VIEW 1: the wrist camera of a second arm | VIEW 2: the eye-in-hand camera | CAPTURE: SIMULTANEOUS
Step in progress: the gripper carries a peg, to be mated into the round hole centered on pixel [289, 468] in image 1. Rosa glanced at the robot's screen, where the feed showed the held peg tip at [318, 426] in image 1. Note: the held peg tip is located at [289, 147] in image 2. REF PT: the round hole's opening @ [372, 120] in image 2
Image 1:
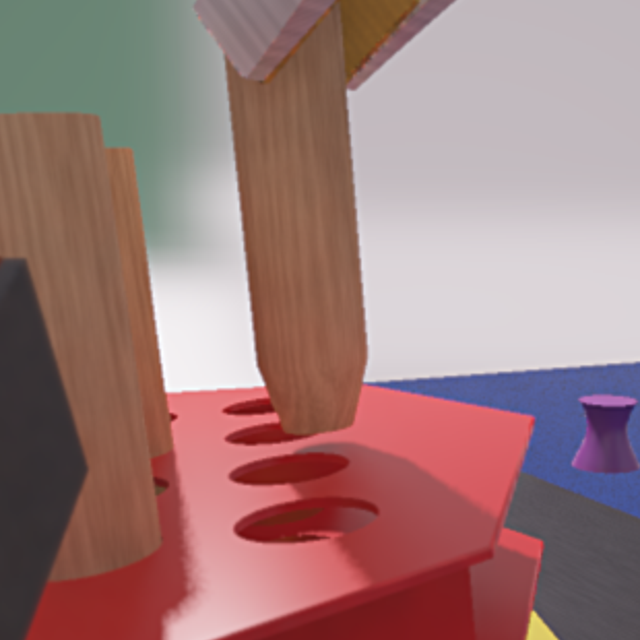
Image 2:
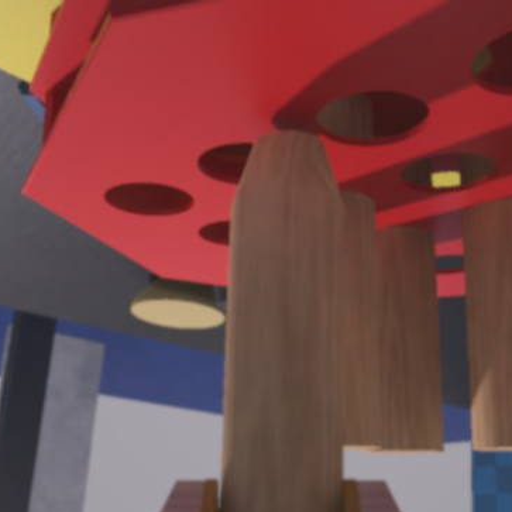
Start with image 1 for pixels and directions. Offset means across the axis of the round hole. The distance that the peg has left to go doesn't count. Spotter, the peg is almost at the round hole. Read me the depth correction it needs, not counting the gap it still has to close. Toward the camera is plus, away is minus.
+14.6 mm
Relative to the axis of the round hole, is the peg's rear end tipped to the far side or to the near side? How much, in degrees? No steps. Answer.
far side, 1°
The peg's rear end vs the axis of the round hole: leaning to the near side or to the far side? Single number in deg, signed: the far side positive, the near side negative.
1
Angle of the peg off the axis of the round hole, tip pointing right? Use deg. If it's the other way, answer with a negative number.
-1
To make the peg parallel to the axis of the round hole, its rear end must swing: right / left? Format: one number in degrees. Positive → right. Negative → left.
-1
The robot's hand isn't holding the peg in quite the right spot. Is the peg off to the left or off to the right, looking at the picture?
It's off to the right.
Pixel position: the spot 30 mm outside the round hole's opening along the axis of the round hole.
[268, 297]
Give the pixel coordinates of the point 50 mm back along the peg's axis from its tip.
[293, 156]
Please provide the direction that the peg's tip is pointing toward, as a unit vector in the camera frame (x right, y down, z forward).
[0.07, 0.98, 0.17]
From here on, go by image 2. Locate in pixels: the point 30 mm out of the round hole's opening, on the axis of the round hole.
[376, 276]
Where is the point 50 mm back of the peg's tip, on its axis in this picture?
[283, 410]
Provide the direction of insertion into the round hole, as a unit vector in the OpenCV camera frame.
[0.00, -0.98, 0.19]
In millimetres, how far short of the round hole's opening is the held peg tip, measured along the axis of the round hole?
3.7 mm
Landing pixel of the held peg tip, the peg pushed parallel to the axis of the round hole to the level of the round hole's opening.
[289, 129]
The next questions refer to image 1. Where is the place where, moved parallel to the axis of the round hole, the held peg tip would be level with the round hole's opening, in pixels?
[321, 445]
